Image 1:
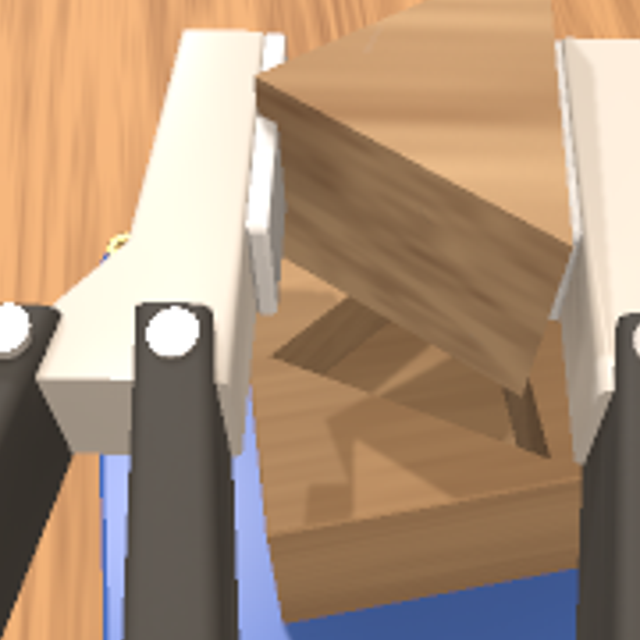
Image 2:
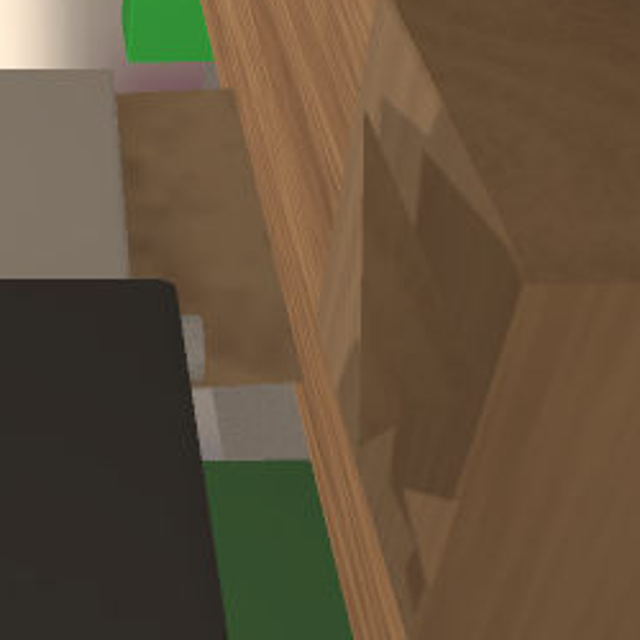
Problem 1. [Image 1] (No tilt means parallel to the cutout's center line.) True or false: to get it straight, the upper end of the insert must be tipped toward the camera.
False

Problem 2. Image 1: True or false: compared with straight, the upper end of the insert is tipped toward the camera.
True

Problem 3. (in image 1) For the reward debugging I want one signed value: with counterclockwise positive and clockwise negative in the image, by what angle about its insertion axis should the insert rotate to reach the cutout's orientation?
11°

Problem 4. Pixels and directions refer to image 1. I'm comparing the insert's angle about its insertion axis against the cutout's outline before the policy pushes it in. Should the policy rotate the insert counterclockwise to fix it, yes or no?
Yes.

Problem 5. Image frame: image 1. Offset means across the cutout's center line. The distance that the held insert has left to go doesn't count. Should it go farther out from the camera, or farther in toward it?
Farther in toward the camera, 3.8 mm.

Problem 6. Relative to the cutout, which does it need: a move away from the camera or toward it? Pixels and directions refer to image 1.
toward

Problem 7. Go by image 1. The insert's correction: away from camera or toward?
Toward the camera.

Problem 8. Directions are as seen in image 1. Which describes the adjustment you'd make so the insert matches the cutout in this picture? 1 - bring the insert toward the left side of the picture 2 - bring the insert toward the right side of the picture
2
